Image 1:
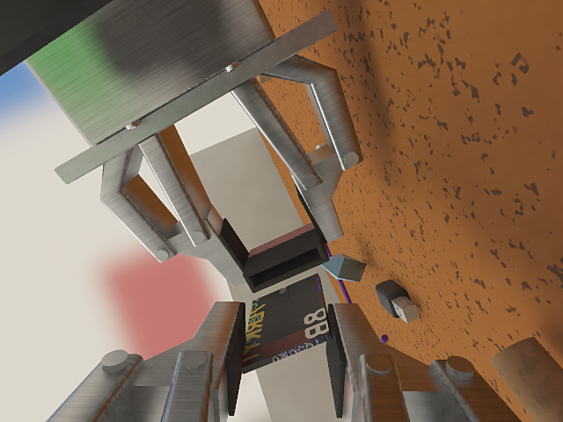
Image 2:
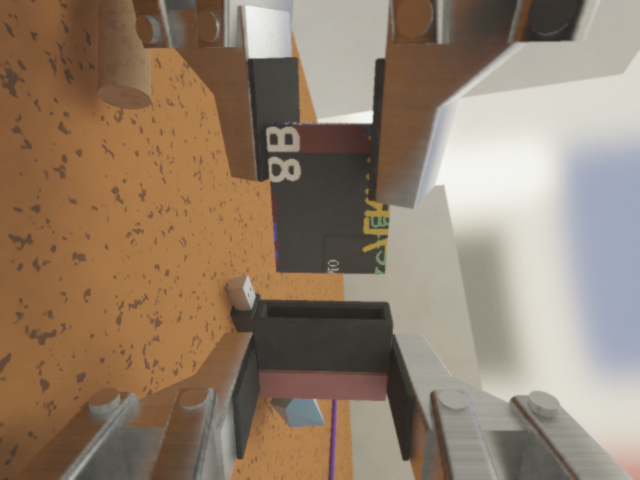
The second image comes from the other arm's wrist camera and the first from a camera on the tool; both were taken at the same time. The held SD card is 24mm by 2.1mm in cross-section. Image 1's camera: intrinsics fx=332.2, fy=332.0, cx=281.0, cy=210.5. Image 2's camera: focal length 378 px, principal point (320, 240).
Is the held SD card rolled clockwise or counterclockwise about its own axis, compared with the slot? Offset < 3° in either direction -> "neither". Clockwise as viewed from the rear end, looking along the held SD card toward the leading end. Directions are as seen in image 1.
neither
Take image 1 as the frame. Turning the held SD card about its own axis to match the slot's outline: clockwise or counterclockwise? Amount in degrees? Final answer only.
0.0°
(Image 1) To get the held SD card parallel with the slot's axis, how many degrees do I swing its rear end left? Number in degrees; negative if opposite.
0.0
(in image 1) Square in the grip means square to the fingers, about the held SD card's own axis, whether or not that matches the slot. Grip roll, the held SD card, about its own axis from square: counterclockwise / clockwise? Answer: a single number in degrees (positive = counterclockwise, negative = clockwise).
26.2
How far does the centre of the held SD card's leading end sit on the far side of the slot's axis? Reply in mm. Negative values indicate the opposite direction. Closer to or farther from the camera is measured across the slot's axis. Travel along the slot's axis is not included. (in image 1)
4
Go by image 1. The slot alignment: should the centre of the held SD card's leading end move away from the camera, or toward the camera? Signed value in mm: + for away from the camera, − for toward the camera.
-4
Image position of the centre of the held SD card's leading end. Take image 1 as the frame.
(286, 289)
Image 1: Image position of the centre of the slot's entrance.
(285, 267)
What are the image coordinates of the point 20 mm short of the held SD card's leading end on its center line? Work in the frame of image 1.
(285, 324)
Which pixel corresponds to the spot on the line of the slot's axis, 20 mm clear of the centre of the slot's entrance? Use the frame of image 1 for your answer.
(285, 296)
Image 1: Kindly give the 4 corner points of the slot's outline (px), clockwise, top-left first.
(250, 277), (316, 248), (321, 258), (255, 286)
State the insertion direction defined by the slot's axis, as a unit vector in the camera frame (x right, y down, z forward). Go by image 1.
[0.02, -0.26, 0.97]
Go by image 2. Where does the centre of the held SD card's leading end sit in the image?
(330, 271)
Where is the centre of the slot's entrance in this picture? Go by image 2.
(323, 310)
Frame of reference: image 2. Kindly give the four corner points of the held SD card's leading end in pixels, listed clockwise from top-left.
(277, 268), (383, 269), (384, 274), (276, 273)
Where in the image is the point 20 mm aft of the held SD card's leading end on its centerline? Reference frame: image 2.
(330, 185)
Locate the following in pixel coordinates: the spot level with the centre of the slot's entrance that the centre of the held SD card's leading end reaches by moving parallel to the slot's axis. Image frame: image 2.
(330, 301)
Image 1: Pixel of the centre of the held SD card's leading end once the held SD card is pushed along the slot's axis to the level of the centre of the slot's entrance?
(286, 278)
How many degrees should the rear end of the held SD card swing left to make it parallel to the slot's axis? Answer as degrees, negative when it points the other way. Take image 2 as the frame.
0.0
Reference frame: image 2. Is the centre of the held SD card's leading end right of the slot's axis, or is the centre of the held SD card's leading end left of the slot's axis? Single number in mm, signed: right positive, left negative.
2
